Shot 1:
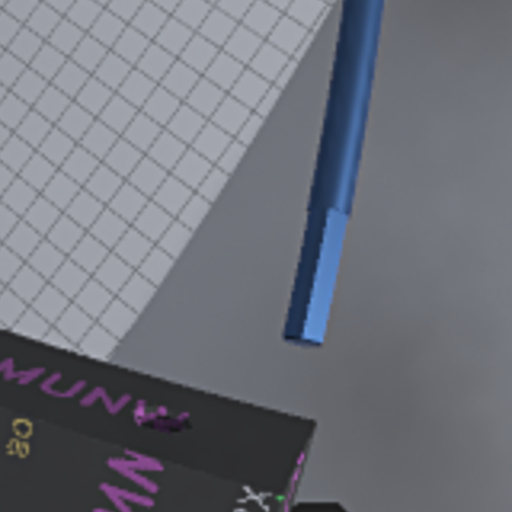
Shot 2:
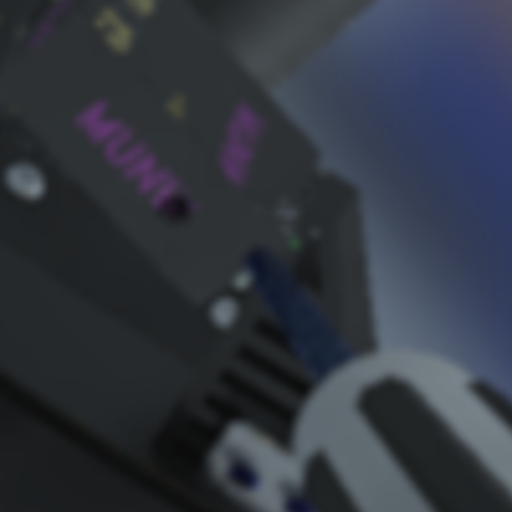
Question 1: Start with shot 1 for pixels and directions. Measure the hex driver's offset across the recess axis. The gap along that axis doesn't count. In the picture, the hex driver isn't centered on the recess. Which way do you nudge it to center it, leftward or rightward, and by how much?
Leftward, 8.4 mm
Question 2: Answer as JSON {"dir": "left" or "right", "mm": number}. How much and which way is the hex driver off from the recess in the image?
{"dir": "right", "mm": 8.4}
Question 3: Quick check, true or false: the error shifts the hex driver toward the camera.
False
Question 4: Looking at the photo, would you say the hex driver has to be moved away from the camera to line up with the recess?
No
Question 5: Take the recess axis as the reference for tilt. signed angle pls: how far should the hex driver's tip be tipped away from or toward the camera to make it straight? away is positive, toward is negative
+27°
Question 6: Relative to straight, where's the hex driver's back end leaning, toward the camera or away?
It's leaning away from the camera.
